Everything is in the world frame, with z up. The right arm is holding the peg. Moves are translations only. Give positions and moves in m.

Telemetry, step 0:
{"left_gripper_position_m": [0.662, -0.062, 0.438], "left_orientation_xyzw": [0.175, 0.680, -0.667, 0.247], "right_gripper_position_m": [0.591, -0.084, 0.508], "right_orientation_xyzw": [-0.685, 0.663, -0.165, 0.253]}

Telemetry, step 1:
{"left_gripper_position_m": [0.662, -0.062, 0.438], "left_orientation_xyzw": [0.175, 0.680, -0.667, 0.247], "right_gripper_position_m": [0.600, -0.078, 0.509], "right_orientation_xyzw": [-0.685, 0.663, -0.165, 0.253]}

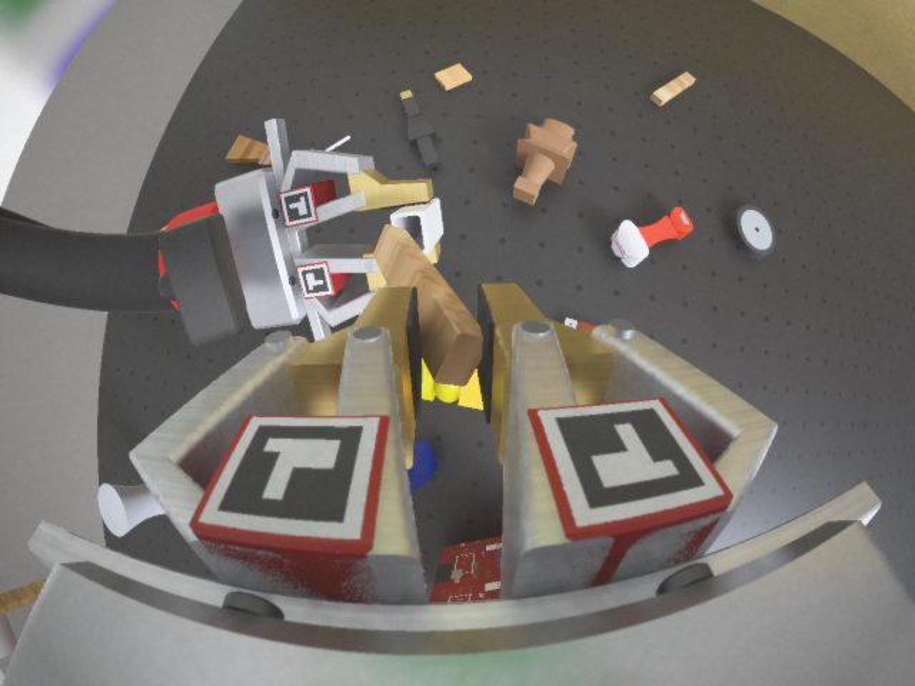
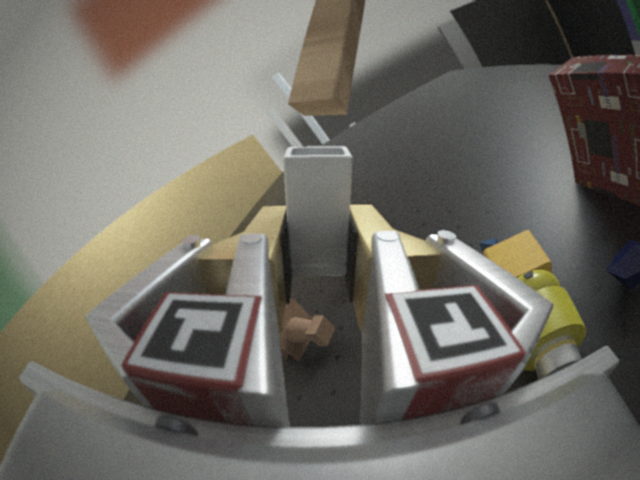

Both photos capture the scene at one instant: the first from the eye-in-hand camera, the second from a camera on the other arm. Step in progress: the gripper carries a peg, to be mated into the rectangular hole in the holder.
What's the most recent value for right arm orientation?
[-0.685, 0.663, -0.165, 0.253]
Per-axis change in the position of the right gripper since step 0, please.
[0.009, 0.006, 0.001]
